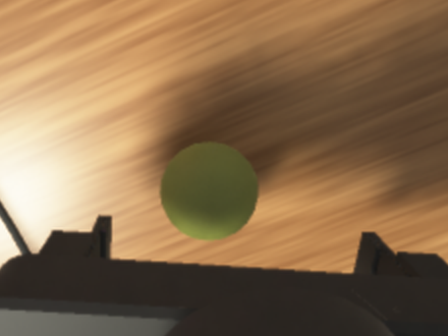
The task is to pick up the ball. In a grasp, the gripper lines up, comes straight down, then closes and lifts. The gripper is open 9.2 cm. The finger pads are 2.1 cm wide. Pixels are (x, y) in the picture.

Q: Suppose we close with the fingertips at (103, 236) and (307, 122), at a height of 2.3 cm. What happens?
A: It's held firmly, and lifts cleanly.
